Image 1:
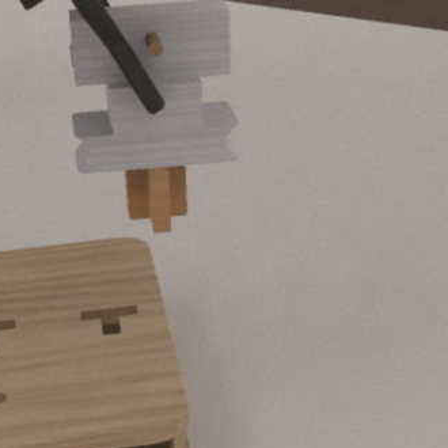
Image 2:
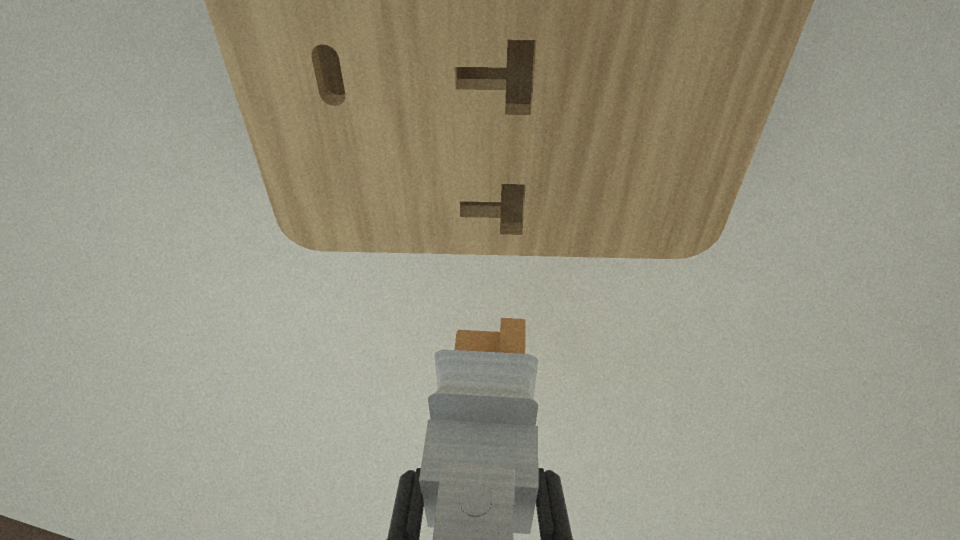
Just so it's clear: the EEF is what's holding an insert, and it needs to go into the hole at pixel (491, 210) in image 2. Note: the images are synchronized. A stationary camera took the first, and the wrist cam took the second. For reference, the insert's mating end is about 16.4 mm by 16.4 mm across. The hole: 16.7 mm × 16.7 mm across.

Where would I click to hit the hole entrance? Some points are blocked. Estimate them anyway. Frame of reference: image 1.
(110, 321)
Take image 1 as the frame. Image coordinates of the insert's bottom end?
(159, 221)
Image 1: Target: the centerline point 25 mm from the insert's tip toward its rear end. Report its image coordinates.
(154, 135)
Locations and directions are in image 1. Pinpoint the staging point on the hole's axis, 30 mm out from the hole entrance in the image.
(99, 224)
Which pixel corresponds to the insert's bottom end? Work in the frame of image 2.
(490, 337)
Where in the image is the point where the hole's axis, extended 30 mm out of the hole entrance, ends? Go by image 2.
(489, 294)
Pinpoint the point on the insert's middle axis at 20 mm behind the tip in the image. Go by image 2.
(485, 409)
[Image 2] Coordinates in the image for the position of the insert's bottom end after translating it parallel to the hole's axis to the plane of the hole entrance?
(492, 256)
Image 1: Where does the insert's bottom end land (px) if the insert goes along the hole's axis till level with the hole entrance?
(167, 313)
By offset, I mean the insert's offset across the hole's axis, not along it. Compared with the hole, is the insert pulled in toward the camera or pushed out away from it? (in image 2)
Pushed out
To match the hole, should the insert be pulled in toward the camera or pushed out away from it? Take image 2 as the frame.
Pulled in
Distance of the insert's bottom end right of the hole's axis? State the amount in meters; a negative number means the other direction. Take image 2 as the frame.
0.0005
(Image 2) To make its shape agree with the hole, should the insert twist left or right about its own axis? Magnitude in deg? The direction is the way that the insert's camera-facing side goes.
0.0 degrees
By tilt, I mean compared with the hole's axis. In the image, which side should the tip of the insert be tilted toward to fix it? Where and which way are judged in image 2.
Left
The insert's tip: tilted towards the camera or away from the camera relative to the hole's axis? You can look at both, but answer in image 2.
Towards
